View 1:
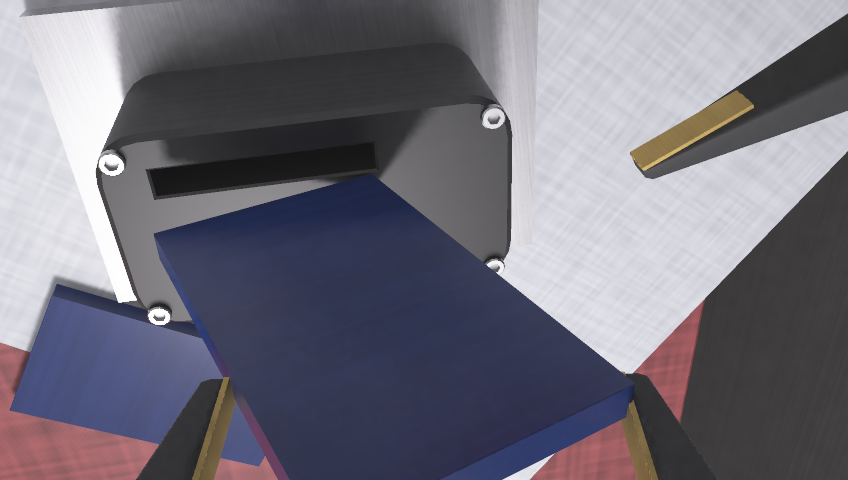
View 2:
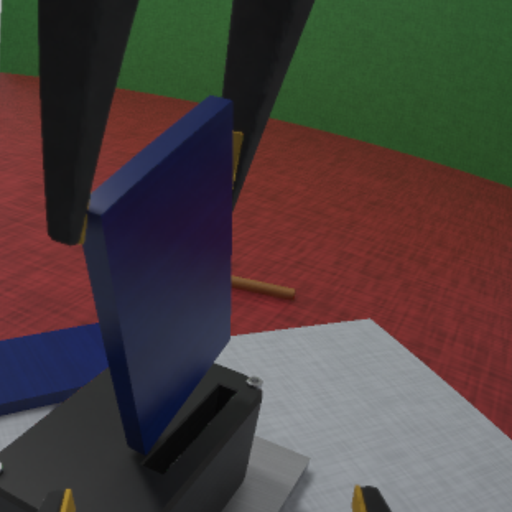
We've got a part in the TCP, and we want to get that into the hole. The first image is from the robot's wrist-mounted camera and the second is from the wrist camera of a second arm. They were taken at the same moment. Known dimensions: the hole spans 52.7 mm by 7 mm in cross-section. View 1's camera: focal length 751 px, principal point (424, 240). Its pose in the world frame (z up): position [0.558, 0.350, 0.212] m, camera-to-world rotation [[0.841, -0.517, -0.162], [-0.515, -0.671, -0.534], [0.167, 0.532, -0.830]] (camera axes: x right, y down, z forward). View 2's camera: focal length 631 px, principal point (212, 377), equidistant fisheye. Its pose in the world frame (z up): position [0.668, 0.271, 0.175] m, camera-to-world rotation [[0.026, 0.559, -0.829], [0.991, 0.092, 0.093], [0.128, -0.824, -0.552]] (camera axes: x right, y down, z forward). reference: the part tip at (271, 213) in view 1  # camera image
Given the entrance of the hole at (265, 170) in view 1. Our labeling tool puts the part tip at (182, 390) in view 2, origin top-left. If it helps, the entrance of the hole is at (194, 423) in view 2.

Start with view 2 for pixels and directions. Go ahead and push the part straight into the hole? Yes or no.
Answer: No. Swing the part's tail end 7° right and 20° farther from the camera, pivoting on its tip. Move the part 5.3 mm right and 2.0 mm closer to the camera. Then push it straight in.
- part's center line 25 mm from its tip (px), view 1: (313, 262)
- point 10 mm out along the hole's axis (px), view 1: (265, 190)
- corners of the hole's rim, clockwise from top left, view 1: (148, 171), (373, 143), (376, 169), (156, 197)
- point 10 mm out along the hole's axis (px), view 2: (197, 399)
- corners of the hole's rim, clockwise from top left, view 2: (219, 383), (237, 390), (162, 473), (142, 463)
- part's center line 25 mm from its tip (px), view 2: (177, 339)
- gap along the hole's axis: 11.1 mm
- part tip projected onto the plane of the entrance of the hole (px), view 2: (178, 418)
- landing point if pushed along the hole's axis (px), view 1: (271, 190)
